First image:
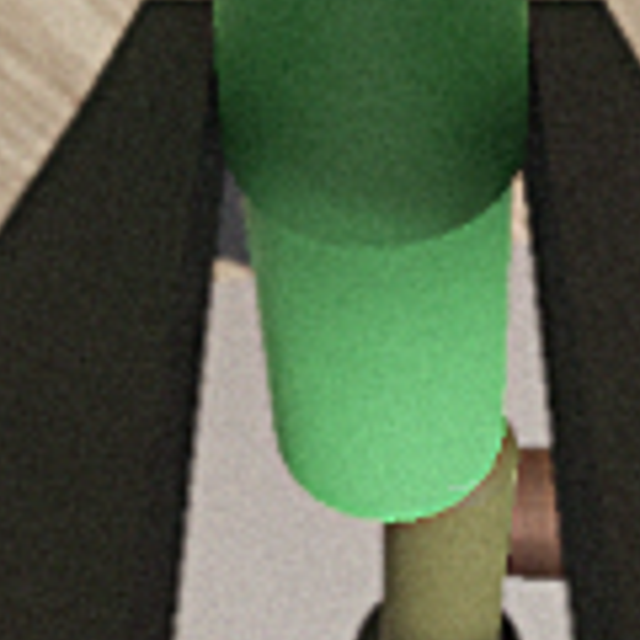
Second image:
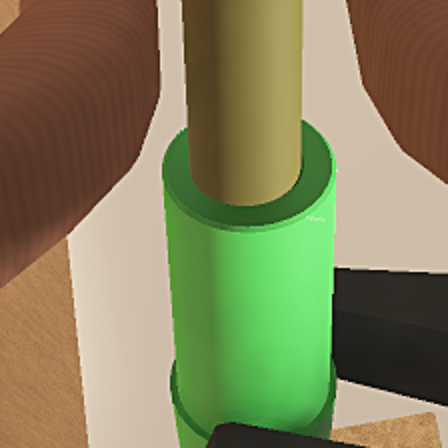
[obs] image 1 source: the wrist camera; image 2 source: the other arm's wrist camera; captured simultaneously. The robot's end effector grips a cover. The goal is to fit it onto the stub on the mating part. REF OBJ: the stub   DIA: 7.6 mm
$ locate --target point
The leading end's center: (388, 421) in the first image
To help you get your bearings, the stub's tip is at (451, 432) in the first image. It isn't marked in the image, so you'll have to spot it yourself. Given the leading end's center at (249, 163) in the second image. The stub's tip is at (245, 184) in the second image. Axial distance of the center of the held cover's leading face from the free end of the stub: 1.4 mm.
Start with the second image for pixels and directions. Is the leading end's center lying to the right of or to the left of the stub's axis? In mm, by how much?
0.3 mm right

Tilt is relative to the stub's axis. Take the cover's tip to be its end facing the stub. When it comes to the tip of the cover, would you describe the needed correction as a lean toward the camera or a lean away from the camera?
Away

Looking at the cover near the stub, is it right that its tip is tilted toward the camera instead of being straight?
Yes

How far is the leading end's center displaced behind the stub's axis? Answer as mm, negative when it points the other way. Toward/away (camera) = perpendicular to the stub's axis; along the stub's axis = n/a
+3.4

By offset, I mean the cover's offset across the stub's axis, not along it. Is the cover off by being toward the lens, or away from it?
Away from the lens, 3.4 mm.
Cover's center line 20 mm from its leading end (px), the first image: (378, 193)
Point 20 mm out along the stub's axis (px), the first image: (464, 208)
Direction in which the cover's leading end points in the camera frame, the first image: [0.03, 0.63, 0.78]
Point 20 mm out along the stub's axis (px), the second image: (248, 370)
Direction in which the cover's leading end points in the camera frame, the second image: [-0.02, -0.78, -0.62]
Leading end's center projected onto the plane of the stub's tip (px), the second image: (248, 149)
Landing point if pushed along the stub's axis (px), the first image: (388, 434)
